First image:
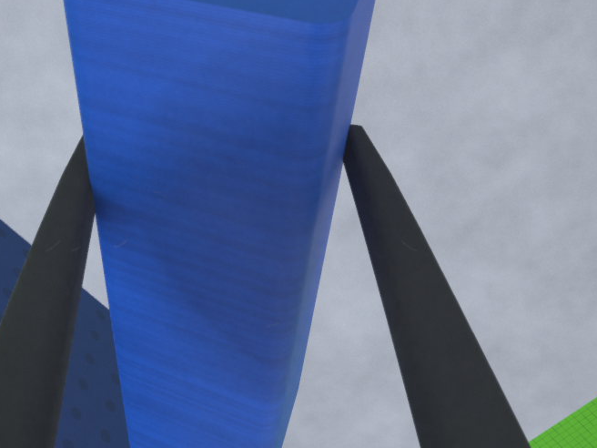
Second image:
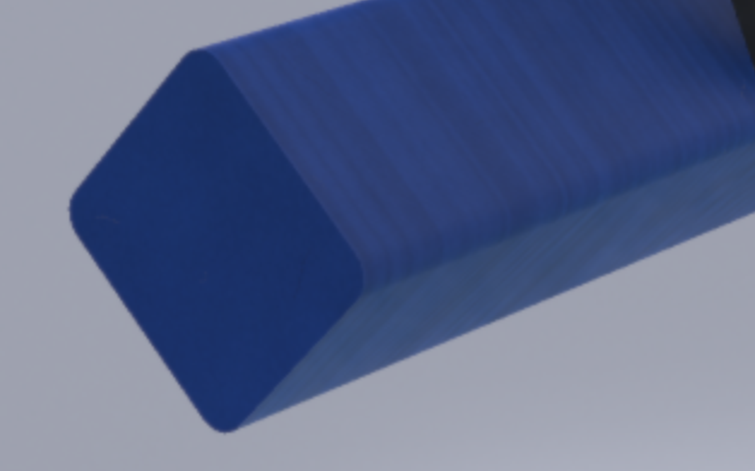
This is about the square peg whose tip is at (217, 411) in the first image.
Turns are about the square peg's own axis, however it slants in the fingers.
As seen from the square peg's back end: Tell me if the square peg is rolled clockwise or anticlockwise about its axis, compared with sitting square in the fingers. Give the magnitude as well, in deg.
Clockwise, 21.9 degrees
